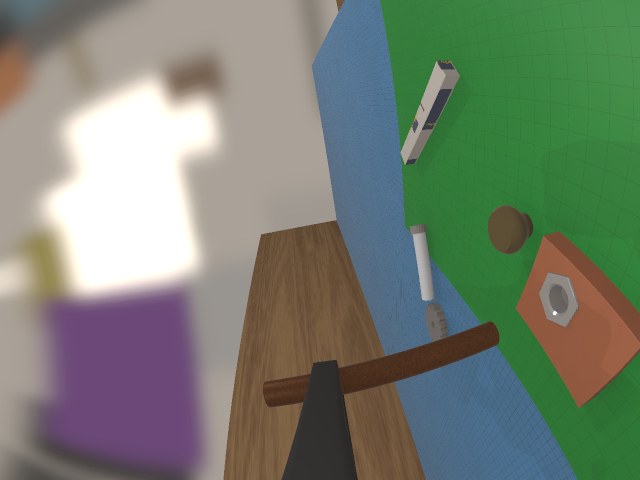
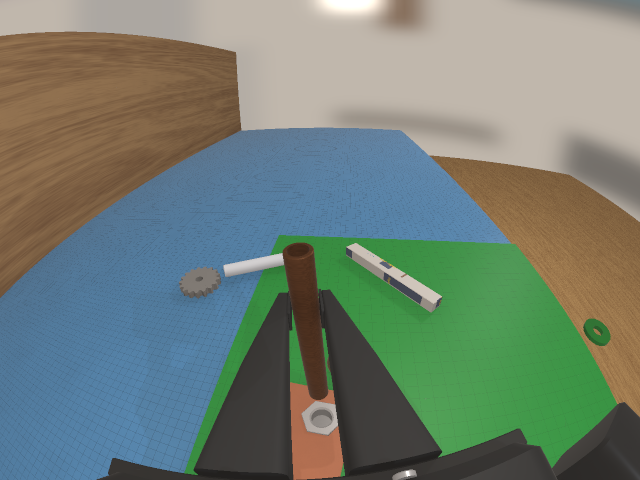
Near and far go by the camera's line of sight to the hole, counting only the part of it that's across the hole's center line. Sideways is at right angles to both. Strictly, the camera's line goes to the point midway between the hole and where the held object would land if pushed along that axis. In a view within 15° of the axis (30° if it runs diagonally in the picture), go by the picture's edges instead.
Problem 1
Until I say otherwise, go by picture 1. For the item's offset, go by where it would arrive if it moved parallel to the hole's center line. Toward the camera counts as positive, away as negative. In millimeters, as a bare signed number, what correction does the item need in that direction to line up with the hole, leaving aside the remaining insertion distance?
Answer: -1.2
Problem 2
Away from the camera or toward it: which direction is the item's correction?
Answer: Away from the camera.
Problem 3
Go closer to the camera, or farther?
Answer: Farther.
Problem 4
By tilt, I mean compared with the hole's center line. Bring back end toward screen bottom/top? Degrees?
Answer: Toward screen top, 2°
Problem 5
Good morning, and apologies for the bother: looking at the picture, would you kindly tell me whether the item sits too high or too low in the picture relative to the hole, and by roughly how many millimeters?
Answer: Too low, by 3.2 mm
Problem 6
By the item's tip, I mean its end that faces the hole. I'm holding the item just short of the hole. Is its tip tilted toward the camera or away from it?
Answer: Toward the camera.
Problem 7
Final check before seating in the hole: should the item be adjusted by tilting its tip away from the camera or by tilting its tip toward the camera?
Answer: It should be adjusted by tilting its tip 2° away from the camera.
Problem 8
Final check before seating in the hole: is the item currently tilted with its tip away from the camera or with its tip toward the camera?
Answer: It is tilted with its tip 2° toward the camera.
